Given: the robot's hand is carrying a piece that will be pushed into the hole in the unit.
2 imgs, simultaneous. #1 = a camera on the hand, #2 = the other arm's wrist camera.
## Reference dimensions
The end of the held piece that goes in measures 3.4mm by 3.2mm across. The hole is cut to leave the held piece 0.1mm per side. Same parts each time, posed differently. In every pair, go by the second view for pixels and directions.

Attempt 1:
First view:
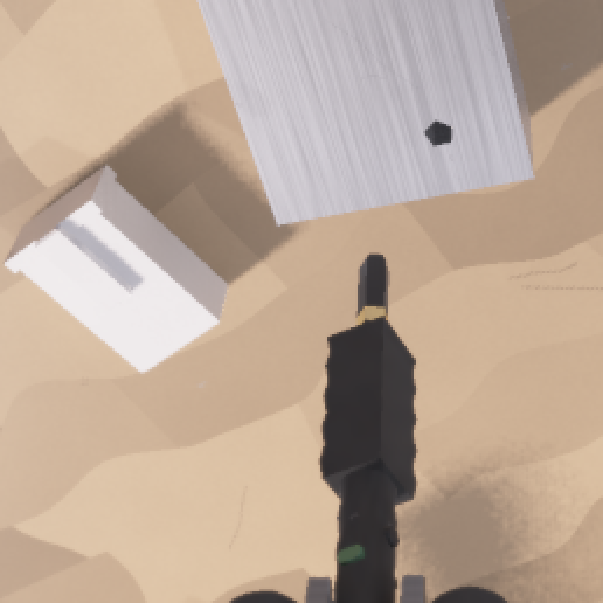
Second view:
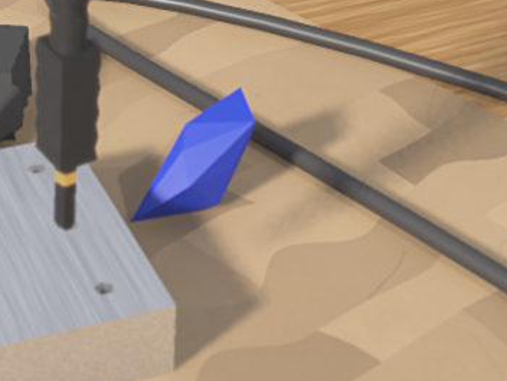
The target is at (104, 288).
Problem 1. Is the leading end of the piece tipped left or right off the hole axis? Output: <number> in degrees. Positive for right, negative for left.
-2.7

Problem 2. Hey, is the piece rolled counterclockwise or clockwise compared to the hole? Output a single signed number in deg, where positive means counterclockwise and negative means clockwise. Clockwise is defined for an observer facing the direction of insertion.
13.0

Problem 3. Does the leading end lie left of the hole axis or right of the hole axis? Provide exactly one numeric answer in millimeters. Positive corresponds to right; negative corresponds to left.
-6.4

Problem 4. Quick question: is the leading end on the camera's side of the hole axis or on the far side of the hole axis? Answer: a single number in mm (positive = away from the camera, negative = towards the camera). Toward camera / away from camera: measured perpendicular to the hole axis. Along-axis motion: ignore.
-6.8

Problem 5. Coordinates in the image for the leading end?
(64, 225)

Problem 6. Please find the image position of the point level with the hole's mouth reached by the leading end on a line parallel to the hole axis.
(68, 313)

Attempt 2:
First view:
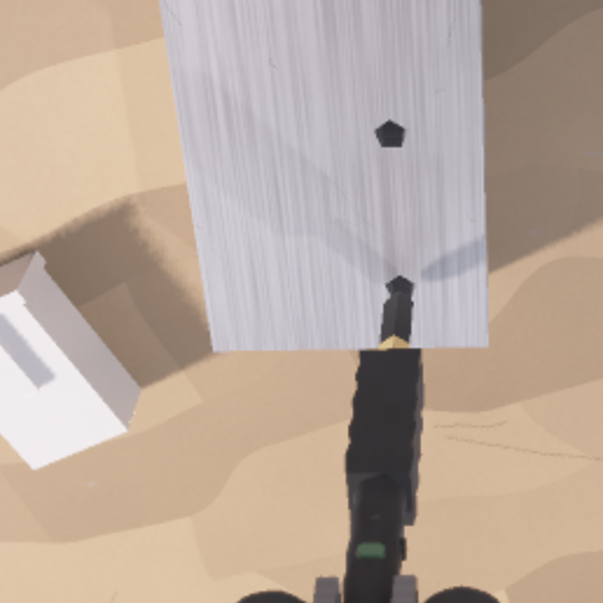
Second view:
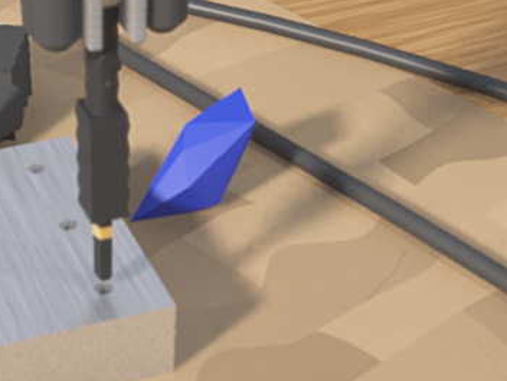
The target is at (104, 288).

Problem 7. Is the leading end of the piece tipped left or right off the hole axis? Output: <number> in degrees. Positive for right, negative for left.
0.0

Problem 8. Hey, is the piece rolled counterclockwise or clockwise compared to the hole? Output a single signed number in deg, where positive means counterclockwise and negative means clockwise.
0.0

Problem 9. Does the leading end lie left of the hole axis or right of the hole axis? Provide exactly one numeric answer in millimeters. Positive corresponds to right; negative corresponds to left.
0.0

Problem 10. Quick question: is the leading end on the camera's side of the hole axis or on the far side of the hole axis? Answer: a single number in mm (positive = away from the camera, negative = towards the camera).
0.0

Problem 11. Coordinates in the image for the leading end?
(104, 277)

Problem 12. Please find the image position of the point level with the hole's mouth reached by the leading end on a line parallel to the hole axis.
(104, 288)

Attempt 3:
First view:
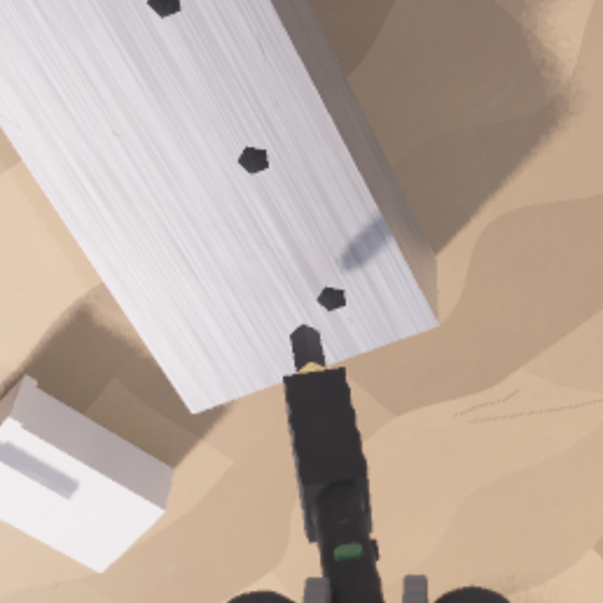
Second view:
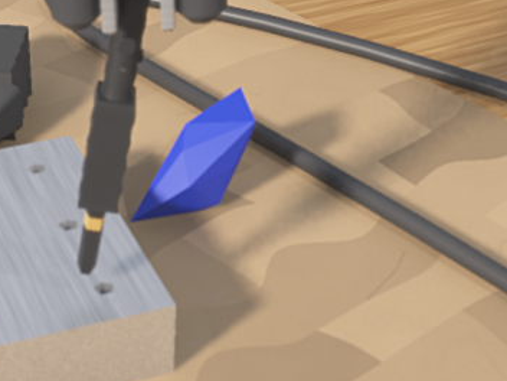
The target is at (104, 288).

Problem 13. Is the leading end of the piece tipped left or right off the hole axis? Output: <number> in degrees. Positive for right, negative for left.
-9.7

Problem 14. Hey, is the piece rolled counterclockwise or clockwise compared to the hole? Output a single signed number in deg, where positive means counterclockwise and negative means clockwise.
-20.6

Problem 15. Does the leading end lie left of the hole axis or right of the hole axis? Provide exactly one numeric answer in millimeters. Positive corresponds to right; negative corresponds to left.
-3.2

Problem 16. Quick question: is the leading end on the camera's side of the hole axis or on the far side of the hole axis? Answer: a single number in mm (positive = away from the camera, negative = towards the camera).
-1.2

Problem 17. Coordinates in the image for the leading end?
(85, 271)

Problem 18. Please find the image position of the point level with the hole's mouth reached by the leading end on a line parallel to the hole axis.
(86, 292)

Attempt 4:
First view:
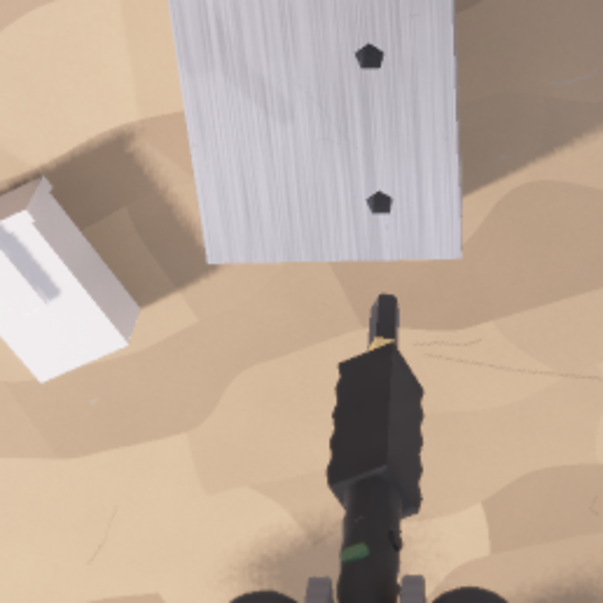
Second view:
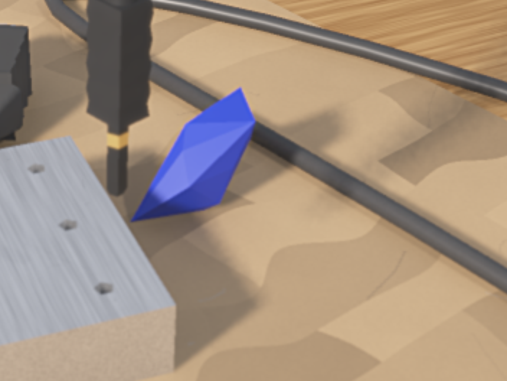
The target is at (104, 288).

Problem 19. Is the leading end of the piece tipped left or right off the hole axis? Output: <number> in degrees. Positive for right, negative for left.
-1.1

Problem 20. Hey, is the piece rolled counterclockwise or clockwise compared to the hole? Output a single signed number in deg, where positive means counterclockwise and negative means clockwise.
23.7

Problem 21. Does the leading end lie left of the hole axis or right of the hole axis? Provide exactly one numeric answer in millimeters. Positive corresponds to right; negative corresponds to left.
2.2

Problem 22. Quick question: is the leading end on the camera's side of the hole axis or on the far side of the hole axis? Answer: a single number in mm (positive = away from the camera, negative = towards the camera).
-0.5

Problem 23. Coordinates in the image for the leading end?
(116, 192)

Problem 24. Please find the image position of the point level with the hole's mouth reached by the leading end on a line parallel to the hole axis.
(116, 290)
